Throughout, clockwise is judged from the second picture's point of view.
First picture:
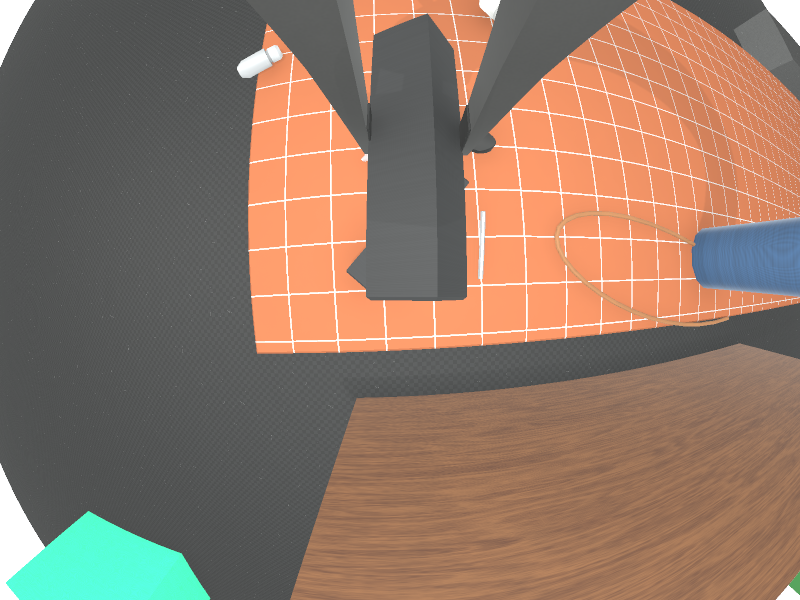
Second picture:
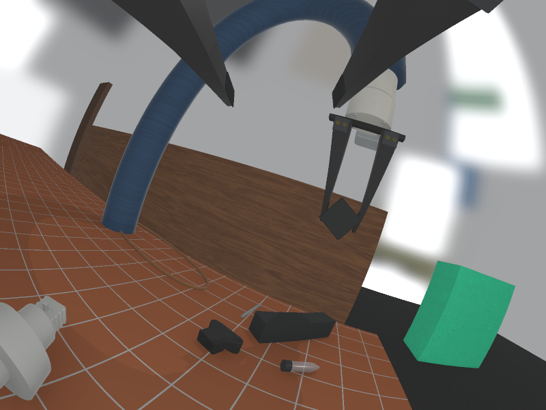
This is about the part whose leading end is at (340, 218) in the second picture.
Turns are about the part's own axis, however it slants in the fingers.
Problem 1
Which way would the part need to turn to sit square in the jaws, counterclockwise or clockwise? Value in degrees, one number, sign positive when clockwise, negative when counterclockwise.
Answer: -31
